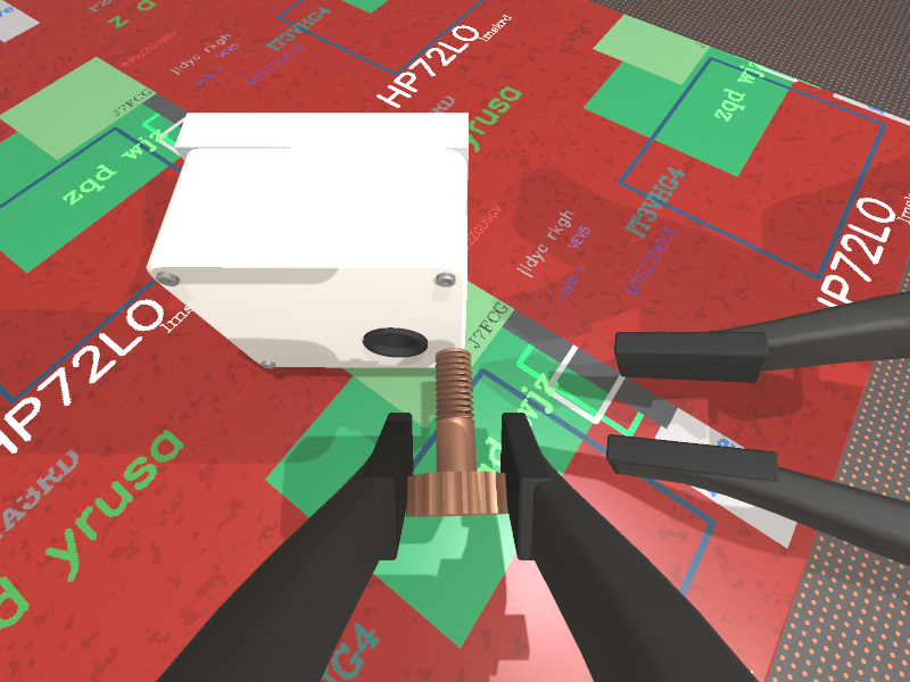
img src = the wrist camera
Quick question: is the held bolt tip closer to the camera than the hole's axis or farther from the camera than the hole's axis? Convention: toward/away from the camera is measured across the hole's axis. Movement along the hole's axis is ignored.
closer
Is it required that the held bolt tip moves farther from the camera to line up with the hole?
yes
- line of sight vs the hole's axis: 67°
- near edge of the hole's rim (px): x=394, y=338
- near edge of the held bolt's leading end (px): x=454, y=347
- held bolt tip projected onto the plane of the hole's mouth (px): x=453, y=340
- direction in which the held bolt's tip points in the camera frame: [-0.03, -0.92, 0.40]
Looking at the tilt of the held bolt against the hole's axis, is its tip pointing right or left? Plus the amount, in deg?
left, 2°
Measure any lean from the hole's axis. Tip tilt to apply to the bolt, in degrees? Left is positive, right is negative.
-2°
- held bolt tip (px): x=453, y=354
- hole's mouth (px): x=395, y=346
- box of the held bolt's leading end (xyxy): [435, 347, 470, 360]
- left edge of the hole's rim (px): x=375, y=345
